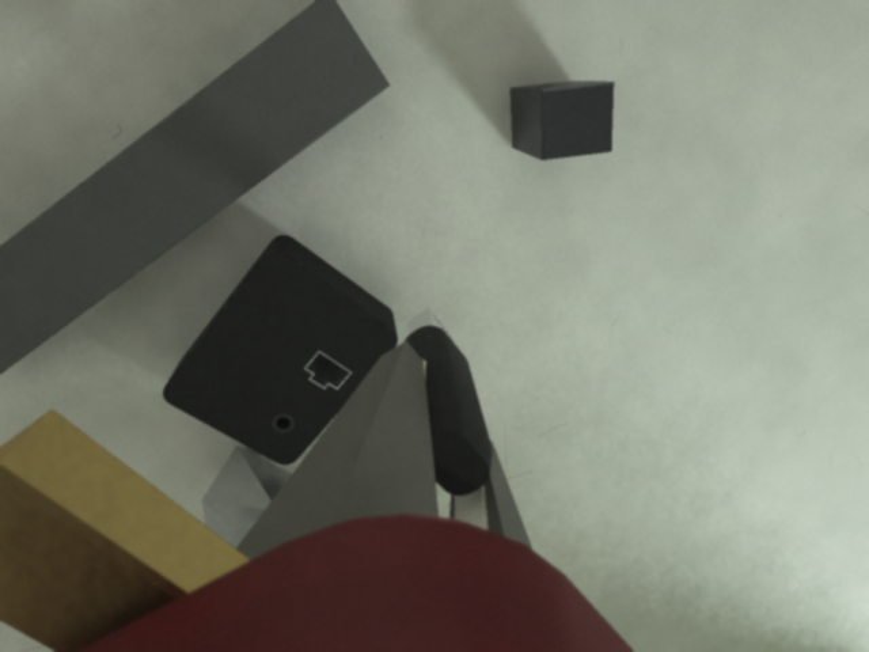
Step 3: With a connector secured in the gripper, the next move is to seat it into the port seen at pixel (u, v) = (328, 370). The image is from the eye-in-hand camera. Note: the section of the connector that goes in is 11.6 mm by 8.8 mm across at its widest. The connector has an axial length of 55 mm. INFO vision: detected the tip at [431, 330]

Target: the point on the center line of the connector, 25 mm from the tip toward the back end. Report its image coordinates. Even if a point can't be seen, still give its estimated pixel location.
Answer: [439, 378]
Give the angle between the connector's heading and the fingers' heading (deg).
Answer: 7
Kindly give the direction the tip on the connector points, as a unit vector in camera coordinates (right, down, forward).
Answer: [-0.08, -0.41, 0.91]
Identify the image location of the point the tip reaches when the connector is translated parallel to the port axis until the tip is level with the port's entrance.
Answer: [418, 291]
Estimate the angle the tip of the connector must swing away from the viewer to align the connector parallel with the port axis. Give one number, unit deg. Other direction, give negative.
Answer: 0
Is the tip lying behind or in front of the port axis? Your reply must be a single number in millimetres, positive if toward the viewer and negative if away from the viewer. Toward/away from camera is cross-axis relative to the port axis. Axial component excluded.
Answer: 24
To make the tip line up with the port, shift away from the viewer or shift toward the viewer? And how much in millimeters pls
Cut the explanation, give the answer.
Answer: 24 mm away
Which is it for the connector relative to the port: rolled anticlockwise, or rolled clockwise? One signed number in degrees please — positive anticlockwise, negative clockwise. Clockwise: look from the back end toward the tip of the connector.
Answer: -14
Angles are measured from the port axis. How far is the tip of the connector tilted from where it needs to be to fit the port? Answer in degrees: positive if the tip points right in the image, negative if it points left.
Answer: +4°
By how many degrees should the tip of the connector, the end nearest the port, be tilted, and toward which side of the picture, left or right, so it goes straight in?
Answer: 4° to the left
